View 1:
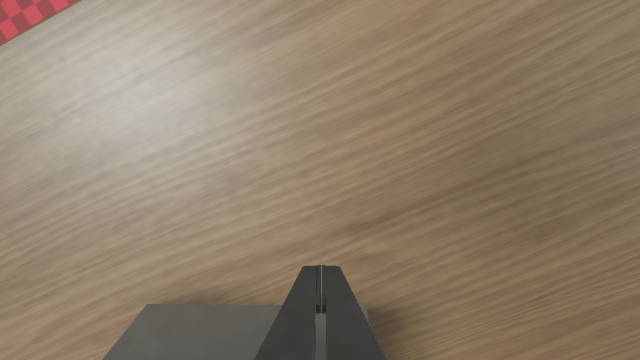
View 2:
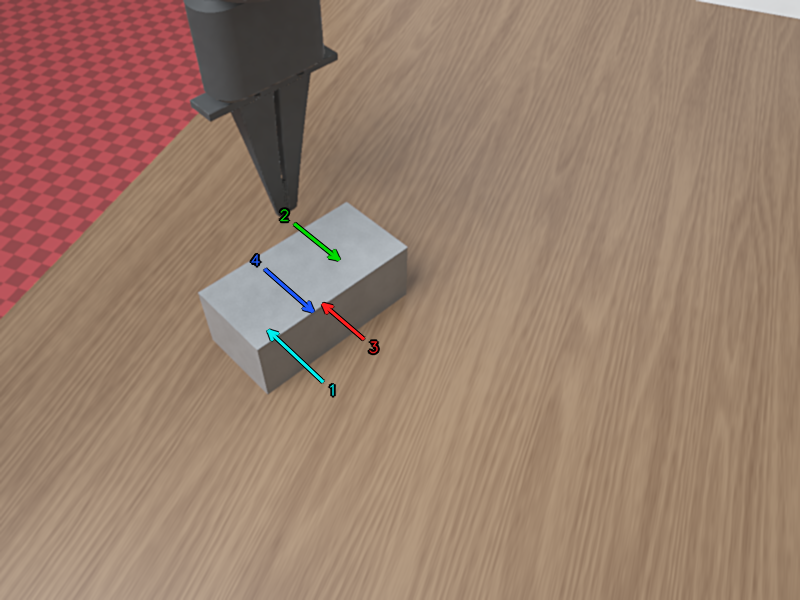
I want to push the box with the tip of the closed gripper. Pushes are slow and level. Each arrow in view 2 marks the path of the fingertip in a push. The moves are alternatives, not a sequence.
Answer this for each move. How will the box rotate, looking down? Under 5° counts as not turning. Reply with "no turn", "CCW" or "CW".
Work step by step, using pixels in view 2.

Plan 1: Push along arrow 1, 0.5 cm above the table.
Center of mass: (309, 293)
Path: (322, 381) to (269, 331)
Looking along the push, its line passes 3.2 cm left of the center of mass.
Pushing on the left turns it clockwise.
Answer: CW

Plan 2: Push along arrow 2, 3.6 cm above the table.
Center of mass: (309, 293)
Path: (295, 224) to (338, 259)
Looking along the push, its line passes 2.9 cm left of the center of mass.
Pushing on the left turns it clockwise.
Answer: CW
